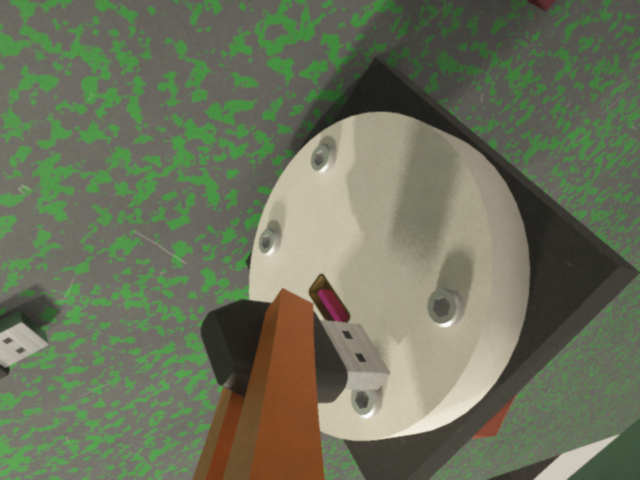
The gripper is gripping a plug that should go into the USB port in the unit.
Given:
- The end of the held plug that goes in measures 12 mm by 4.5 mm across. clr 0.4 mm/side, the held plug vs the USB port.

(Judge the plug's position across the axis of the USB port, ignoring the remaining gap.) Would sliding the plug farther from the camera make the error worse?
No

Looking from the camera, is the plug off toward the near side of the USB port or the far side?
Near side

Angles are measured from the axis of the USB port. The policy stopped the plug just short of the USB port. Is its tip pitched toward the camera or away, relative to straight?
Its tip is pitched toward the camera.

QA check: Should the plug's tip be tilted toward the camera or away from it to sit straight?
The tip should be tilted 3° away from the camera.

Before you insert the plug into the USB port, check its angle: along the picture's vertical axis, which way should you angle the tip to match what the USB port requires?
Up

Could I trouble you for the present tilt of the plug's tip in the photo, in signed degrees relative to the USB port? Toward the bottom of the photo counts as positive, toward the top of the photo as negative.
+2°

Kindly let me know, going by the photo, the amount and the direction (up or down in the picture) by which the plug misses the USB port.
Down, 9.9 mm

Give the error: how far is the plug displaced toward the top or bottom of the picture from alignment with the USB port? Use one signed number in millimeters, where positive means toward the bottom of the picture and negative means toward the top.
+9.9 mm

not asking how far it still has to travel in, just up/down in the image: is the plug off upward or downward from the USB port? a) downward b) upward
a
